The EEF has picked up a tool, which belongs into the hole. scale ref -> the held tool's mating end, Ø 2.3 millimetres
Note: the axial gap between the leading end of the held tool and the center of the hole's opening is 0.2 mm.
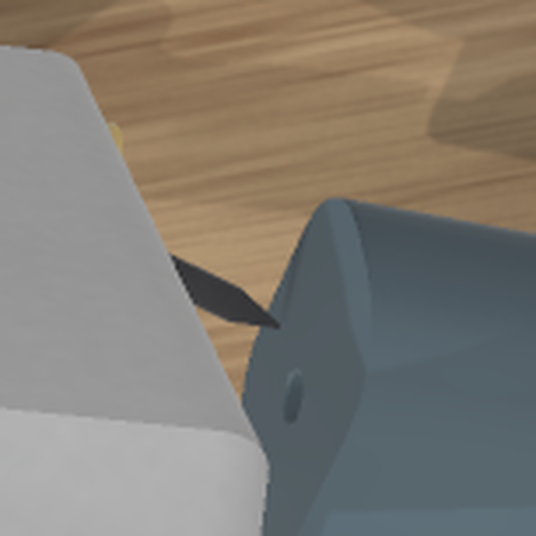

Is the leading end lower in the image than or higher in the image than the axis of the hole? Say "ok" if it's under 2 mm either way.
higher
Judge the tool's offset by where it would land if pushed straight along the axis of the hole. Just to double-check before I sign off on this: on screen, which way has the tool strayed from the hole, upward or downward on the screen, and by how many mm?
Upward, 4 mm
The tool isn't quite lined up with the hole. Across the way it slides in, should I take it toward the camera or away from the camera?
toward
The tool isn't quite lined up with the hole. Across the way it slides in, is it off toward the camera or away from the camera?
away
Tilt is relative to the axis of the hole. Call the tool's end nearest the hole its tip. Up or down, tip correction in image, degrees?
Up 14°
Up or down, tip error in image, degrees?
Down 14°
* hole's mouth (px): (292, 396)
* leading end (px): (278, 326)
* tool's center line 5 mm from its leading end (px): (213, 294)
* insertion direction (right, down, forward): [0.97, 0.20, 0.12]
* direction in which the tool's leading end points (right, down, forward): [0.86, 0.45, 0.25]
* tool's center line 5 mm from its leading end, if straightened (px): (202, 313)
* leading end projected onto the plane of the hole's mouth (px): (281, 327)
